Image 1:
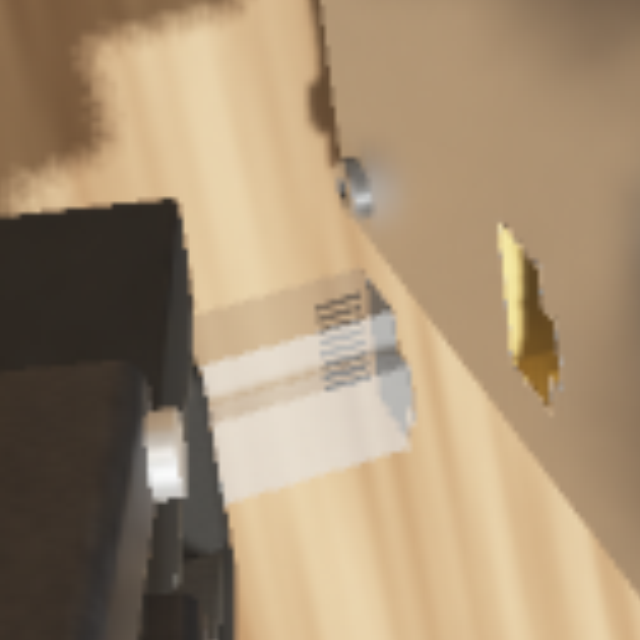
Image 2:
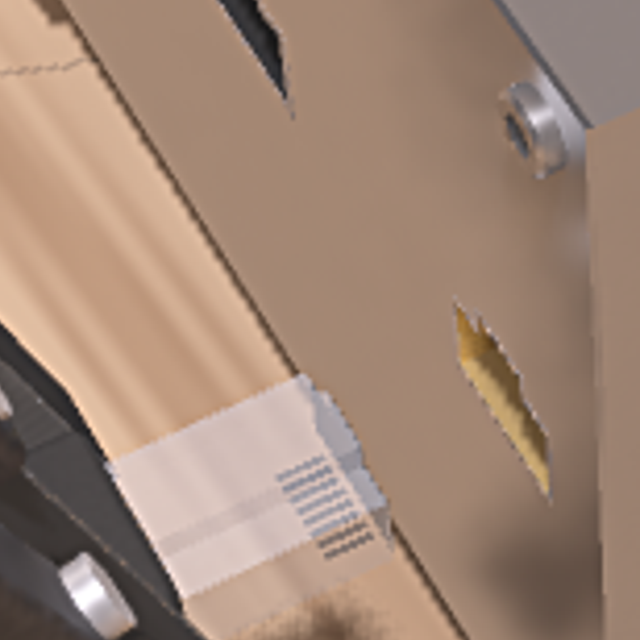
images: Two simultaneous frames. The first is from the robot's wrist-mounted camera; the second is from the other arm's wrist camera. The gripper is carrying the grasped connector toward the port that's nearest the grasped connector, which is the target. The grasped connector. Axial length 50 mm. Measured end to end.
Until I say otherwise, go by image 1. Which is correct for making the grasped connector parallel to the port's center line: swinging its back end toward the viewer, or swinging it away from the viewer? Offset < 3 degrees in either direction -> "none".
none
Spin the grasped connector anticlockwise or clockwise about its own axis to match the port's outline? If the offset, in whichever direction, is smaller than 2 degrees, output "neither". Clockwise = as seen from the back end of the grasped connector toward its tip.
neither
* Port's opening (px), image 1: (525, 316)
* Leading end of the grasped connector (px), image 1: (387, 356)
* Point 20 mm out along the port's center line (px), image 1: (269, 392)
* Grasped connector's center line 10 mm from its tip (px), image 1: (257, 395)
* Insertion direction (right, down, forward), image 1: [0.94, -0.23, 0.26]
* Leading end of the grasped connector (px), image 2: (351, 464)
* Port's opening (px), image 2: (502, 398)
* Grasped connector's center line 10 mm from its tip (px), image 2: (212, 529)
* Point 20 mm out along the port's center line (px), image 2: (228, 527)
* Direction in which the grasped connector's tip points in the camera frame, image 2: [0.87, -0.41, 0.27]
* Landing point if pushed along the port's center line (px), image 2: (500, 394)
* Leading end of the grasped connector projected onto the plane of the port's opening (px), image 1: (526, 315)
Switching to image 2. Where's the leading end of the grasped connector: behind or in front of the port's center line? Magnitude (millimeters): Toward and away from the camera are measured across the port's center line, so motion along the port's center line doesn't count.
In front, 0.1 mm
